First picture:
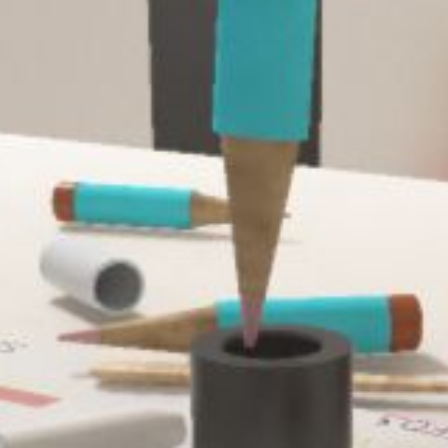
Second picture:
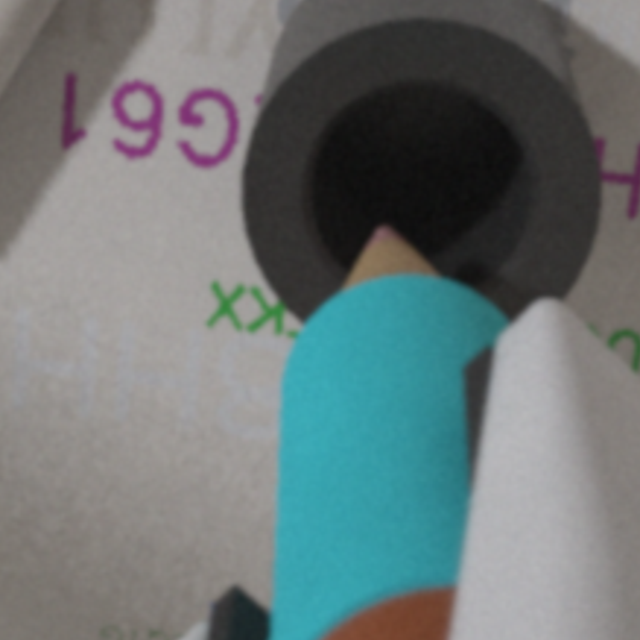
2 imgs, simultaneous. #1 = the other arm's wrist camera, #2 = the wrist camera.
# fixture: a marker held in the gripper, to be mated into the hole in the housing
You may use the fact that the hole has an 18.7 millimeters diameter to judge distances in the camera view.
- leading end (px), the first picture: [249, 345]
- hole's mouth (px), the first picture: [272, 343]
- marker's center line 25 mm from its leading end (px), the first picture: [256, 215]
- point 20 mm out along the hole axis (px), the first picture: [271, 241]
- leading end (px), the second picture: [385, 237]
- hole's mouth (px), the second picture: [421, 198]
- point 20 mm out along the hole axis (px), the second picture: [422, 275]
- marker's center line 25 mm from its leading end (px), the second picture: [397, 327]
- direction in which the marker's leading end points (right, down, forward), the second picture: [-0.05, -0.34, 0.94]
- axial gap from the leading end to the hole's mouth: 0 mm
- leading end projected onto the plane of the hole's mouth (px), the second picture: [385, 236]
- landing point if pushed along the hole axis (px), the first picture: [249, 346]
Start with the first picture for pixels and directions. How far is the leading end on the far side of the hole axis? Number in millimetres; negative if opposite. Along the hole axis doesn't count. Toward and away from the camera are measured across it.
-1
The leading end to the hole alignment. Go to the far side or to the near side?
far side
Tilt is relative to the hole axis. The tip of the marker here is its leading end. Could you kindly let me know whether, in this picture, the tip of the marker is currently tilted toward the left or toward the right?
The tip is tilted toward the left.
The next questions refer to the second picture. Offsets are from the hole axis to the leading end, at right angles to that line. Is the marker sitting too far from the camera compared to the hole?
Yes
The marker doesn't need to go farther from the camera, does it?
No, it doesn't.
